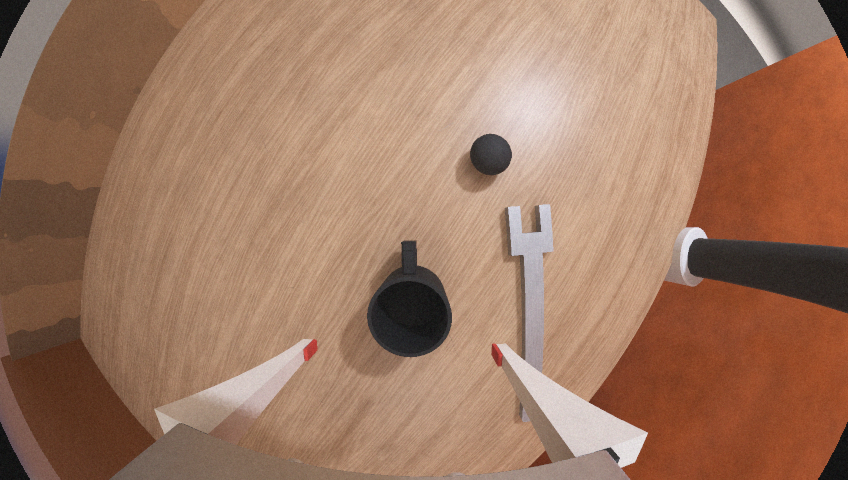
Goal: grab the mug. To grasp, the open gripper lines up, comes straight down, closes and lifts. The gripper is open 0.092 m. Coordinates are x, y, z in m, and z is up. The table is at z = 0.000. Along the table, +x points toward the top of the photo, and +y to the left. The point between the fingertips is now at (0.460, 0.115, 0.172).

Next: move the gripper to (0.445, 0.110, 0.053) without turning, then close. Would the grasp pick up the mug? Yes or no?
Yes
